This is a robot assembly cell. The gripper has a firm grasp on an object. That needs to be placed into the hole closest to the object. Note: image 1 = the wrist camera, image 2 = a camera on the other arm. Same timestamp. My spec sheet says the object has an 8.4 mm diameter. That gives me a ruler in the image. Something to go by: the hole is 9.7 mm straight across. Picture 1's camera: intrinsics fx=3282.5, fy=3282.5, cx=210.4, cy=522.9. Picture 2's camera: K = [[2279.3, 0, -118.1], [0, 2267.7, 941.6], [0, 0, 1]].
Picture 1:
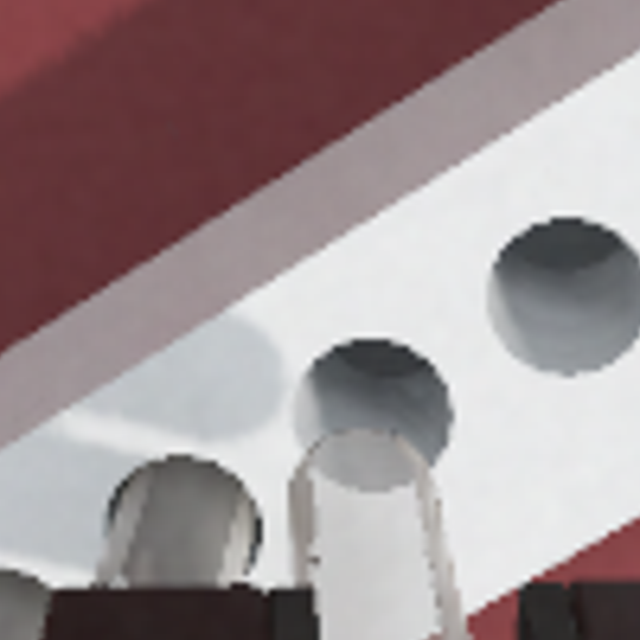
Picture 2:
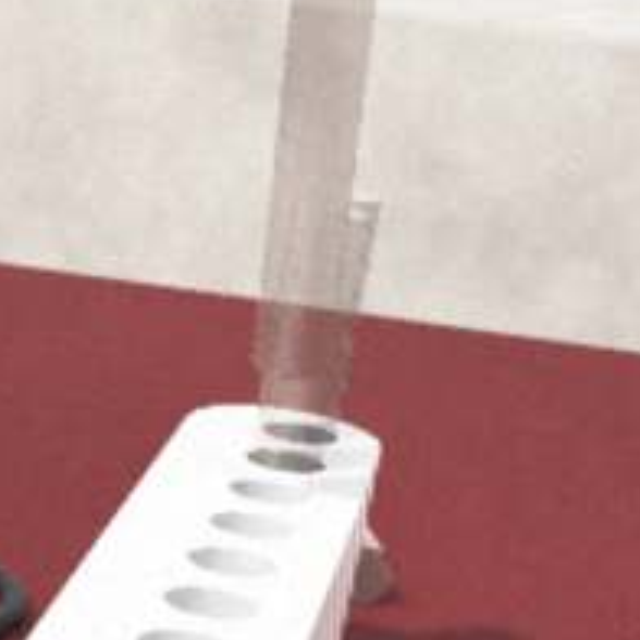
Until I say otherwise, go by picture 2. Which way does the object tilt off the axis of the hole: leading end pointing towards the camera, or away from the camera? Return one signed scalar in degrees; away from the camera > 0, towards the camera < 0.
+4
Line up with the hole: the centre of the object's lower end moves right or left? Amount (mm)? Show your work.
Leading end at (290, 369), hole at (268, 491)
Gap along the axis ≈ 14.0 mm
Pushed straight in, it lands at (267, 491)
Its miss has a component of 1.0 px left
Scale that way ≈ 8.88 px/mm
Offset = 1.0 / 8.88 = 0.1 mm
Answer: right, 0.1 mm
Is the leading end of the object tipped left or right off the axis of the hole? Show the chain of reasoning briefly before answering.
Leading end at (290, 369)
30 mm back along its center line: (323, 87)
If it were straight, that would be at (344, 85)
The difference has a component of 20.1 px left
At about 9.7 px/mm, that's 20.1 / 9.7 = 2.1 mm
Its back end leans asin(2.1 / 30) = 4° that way, so its leading end points right
Answer: right
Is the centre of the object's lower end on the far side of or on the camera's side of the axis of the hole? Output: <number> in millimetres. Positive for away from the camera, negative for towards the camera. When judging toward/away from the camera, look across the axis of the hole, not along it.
0.0
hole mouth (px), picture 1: (372, 415)
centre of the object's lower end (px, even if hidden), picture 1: (361, 493)
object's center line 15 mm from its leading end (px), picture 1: (375, 591)
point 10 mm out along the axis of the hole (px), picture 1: (363, 469)
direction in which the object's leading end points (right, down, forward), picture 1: [-0.01, -0.34, 0.94]
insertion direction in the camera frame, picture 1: [0.09, -0.34, 0.94]
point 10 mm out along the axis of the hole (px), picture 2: (285, 405)
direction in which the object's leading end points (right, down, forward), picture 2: [-0.02, 0.85, 0.53]
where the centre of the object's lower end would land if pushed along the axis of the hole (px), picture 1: (373, 417)
